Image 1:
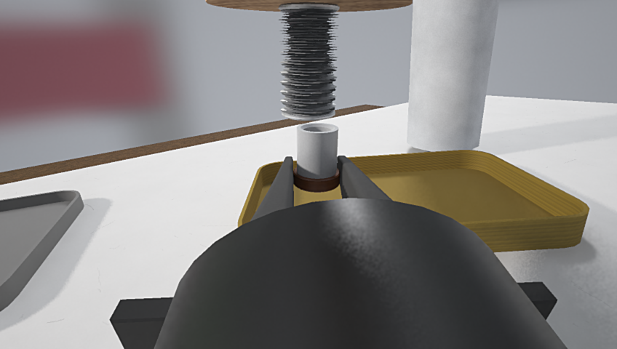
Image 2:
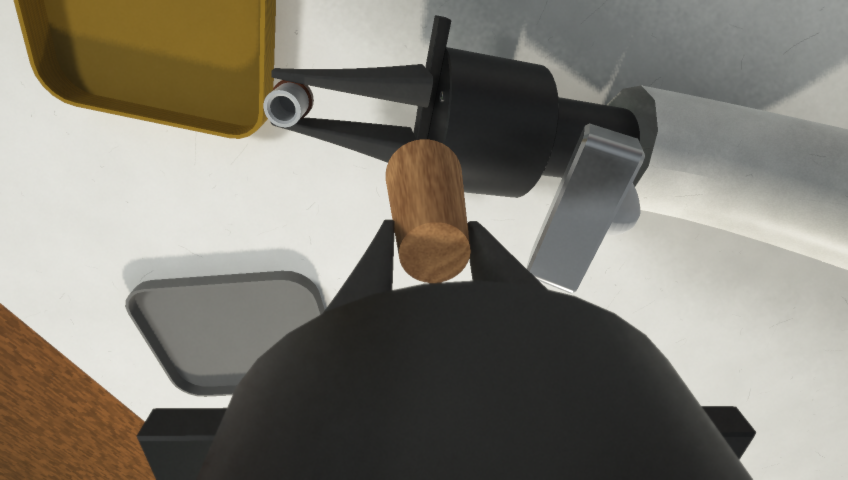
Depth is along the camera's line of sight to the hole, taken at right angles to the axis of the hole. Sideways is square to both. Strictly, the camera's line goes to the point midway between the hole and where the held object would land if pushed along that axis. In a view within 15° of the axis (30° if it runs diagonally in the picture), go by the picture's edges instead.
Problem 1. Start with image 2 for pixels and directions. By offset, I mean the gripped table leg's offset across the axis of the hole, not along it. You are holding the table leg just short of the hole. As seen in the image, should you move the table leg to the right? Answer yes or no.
No
